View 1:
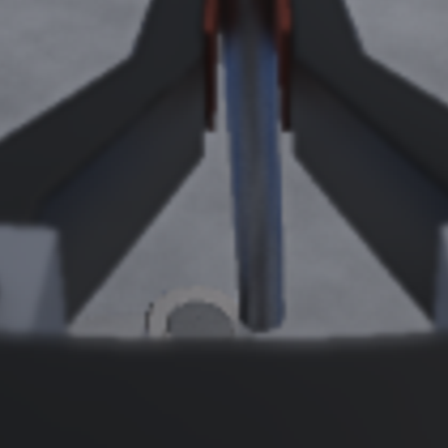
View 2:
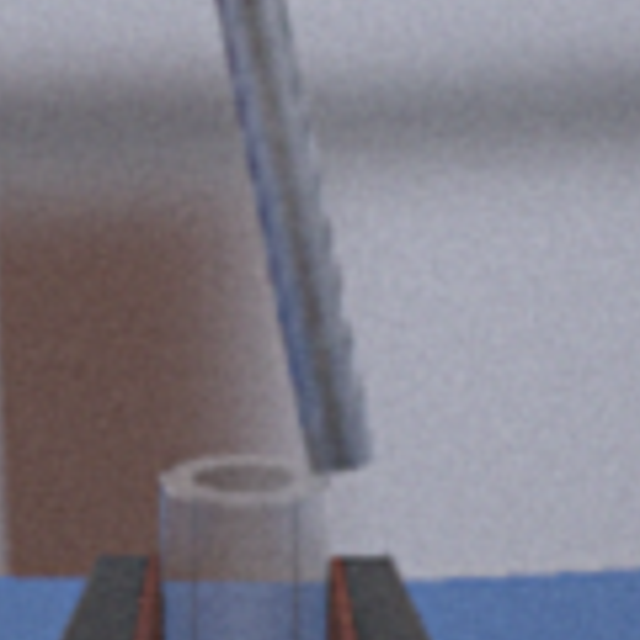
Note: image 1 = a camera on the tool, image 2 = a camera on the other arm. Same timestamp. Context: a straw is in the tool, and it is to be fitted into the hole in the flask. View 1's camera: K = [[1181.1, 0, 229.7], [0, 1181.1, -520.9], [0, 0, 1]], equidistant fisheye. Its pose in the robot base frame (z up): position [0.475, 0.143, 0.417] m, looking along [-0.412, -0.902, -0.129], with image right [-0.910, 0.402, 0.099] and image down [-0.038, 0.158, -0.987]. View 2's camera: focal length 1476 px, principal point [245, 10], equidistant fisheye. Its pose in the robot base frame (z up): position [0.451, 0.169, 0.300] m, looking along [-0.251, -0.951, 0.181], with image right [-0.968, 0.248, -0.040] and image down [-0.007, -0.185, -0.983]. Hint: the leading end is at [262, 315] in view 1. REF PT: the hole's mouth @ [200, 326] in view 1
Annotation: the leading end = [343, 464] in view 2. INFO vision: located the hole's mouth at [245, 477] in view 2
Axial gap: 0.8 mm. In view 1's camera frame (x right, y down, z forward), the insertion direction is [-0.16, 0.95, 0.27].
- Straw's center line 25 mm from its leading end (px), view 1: [257, 208]
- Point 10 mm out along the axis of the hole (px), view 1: [210, 290]
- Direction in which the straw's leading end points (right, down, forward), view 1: [0.04, 0.97, 0.22]
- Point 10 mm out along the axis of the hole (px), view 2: [245, 373]
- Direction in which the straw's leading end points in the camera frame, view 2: [0.19, 0.97, -0.11]
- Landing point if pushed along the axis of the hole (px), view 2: [343, 473]
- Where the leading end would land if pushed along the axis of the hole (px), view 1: [261, 318]
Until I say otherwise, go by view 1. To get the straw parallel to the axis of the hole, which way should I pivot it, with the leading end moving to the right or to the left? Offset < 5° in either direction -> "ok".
Left
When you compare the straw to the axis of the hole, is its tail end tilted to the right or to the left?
Left
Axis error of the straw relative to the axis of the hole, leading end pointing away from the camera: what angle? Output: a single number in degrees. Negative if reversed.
0
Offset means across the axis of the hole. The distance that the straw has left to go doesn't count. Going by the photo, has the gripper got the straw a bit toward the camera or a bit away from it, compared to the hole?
A bit away from the camera, 4 mm.
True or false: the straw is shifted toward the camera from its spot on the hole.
False
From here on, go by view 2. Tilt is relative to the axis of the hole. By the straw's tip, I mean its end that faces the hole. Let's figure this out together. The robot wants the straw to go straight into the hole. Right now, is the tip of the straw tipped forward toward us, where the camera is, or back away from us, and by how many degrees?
Forward toward us, 4 degrees.
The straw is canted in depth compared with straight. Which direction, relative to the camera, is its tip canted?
Toward the camera
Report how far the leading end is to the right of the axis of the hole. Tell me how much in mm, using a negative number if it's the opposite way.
9
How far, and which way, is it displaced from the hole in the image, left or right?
9 mm right
